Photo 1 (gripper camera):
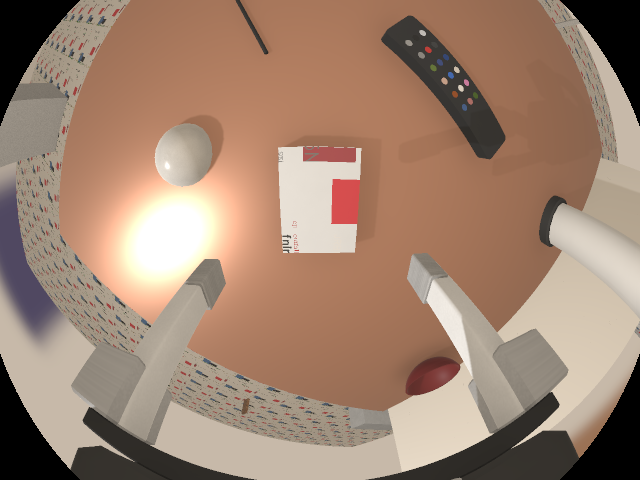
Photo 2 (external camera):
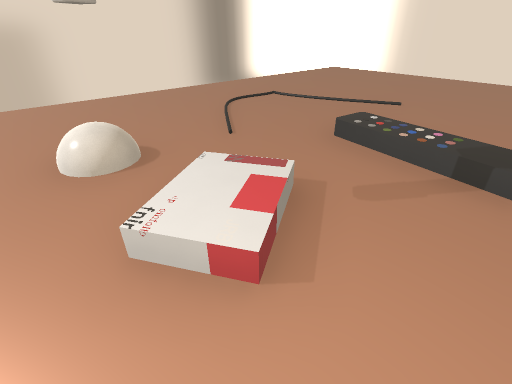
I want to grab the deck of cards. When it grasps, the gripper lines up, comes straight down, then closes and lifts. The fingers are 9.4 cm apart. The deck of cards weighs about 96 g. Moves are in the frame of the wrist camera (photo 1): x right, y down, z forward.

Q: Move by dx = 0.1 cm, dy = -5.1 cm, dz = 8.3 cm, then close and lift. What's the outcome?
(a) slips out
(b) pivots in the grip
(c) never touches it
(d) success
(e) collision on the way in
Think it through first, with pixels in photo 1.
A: Open fingertips: (265, 200) and (371, 198)
Their height above the table: 1.2 cm
Way in: clear.
The fingers overlap it by 0.7 cm from their tips.
Width at the pads: 6.6 cm
Once gripped, the pads press on it head-on.
Weight: about 96 g
Center of mass: (319, 200), 0.2 cm horizontally from the middle of where it's gripped
The pads can hold that.
Answer: d
